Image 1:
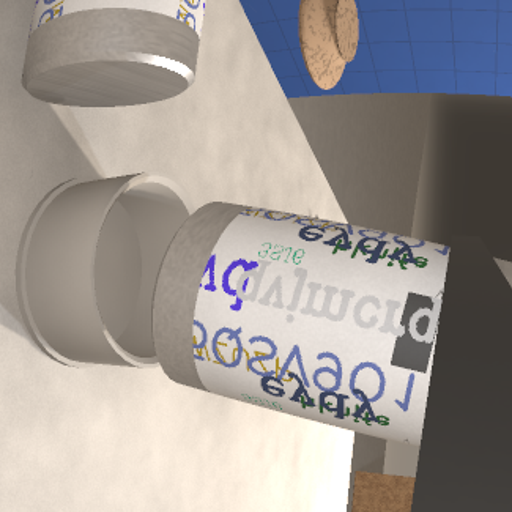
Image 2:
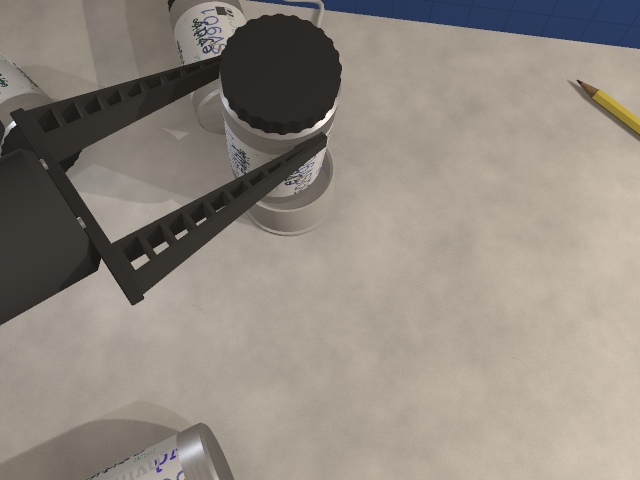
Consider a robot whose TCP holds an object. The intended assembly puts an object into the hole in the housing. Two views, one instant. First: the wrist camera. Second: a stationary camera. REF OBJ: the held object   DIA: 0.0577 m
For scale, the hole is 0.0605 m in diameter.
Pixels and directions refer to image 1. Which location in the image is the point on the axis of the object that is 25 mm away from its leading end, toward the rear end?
(270, 308)
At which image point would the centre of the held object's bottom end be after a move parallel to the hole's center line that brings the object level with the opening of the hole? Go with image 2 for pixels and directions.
(278, 178)
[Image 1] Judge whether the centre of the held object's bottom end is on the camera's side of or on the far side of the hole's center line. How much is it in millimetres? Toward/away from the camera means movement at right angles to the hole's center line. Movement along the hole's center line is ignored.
6.5 mm to the camera's side
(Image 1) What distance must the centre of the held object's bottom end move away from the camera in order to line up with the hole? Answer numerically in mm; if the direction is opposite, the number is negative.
6.5
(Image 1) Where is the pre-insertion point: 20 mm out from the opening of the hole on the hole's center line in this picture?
(204, 268)
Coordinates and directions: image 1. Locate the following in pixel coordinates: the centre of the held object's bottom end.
(199, 292)
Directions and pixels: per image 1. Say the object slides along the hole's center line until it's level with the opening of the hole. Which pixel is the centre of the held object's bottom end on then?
(145, 292)
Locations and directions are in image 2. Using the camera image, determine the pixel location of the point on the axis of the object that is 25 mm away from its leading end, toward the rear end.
(277, 146)
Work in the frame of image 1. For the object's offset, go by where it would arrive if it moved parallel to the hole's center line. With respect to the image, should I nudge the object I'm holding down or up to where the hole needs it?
up
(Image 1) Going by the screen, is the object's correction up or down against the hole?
The correction is up on the screen.
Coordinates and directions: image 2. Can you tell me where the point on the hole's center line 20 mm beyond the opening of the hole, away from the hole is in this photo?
(284, 152)
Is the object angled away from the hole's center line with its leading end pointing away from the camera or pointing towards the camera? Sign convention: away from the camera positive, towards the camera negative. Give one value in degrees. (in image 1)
-4
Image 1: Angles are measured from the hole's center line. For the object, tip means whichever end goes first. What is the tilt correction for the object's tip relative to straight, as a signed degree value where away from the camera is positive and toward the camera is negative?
+4°
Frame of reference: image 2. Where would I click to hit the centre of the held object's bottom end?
(276, 161)
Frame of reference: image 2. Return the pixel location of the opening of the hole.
(286, 167)
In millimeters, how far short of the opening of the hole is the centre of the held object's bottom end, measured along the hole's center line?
22.5 mm
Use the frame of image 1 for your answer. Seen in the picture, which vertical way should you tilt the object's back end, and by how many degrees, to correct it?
Up, 10°
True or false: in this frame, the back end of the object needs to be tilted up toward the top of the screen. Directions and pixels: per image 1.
True
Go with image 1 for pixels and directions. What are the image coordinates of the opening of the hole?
(157, 269)
